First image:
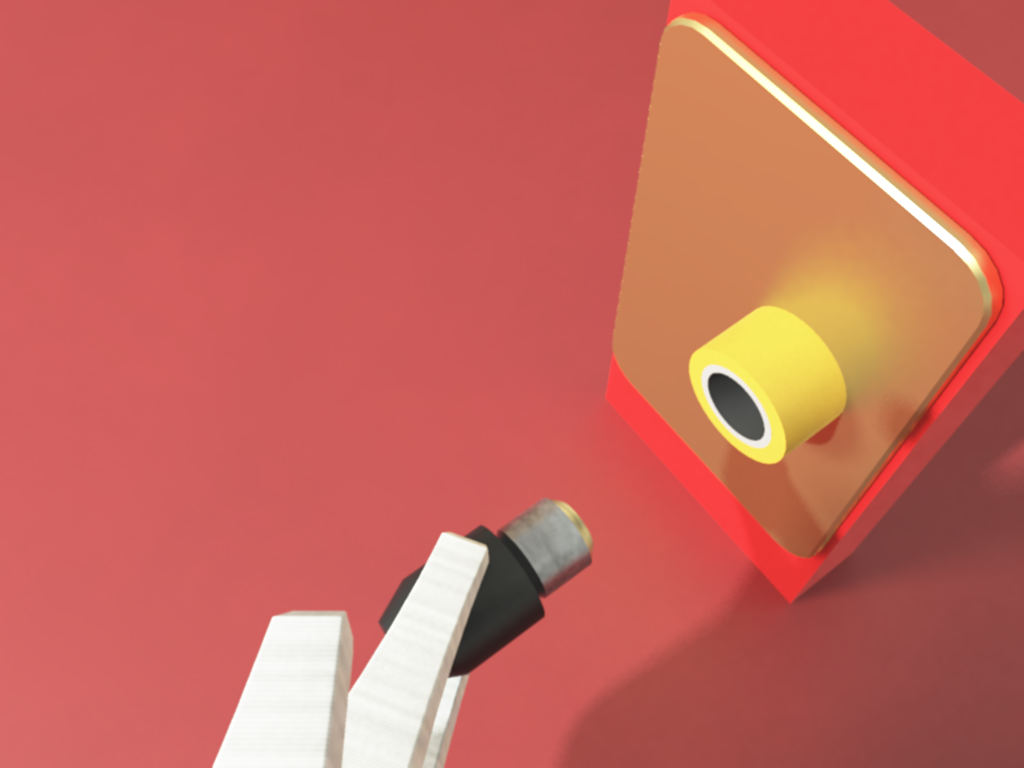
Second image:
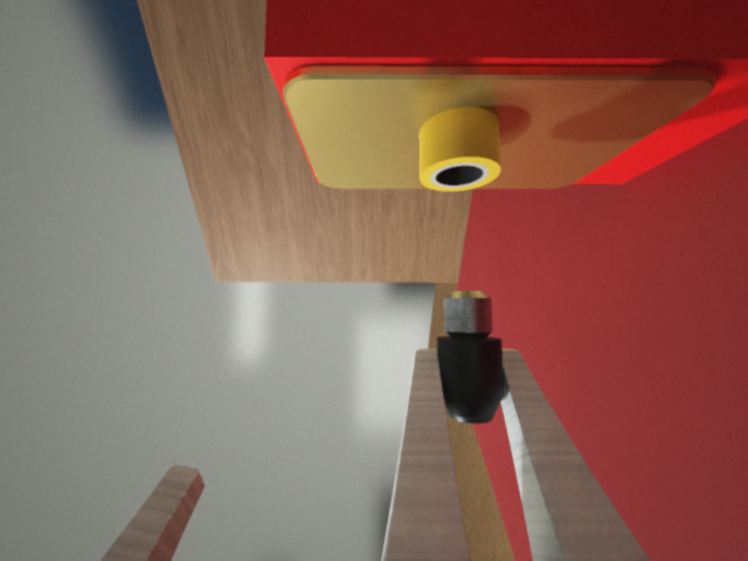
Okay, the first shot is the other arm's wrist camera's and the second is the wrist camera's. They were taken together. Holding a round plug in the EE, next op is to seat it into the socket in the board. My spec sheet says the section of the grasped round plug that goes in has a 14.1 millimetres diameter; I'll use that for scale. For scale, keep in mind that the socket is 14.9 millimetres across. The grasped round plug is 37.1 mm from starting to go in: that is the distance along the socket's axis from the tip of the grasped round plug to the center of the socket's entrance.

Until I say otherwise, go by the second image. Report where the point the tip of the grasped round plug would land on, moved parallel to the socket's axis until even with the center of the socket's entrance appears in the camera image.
(463, 176)
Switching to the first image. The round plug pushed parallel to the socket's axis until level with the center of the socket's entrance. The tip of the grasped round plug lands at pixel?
(733, 409)
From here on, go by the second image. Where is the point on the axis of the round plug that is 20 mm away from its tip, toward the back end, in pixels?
(468, 358)
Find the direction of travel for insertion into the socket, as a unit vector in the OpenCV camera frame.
[0.00, -0.99, 0.10]
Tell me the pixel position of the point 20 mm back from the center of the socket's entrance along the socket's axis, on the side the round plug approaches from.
(460, 237)
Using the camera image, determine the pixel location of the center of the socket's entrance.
(458, 176)
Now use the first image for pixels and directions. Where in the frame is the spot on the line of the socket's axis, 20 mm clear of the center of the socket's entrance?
(652, 467)
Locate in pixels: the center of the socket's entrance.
(735, 406)
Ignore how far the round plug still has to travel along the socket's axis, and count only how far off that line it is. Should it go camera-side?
Yes.
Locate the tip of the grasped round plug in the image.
(575, 524)
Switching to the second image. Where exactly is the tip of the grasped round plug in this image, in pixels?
(466, 291)
